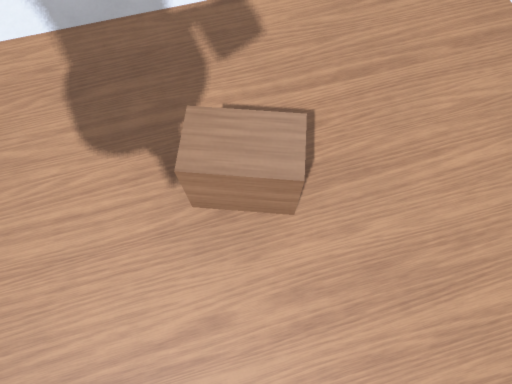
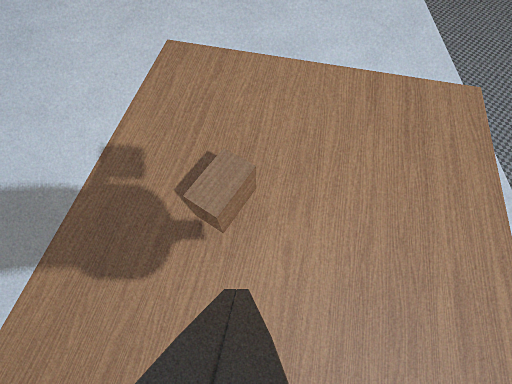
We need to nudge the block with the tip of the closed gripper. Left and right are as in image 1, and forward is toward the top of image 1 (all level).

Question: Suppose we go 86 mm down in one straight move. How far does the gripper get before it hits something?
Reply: All the way
